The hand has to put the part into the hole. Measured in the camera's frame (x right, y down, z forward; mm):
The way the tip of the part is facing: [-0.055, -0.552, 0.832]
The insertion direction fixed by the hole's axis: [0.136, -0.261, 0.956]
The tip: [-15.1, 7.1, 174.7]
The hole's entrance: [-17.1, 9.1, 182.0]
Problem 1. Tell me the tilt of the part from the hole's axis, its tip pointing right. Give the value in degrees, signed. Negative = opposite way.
-11
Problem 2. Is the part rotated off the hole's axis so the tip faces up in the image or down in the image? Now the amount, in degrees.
18° up
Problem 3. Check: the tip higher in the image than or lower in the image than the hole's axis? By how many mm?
3.8 mm higher
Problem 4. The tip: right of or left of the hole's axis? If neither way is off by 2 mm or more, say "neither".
Right
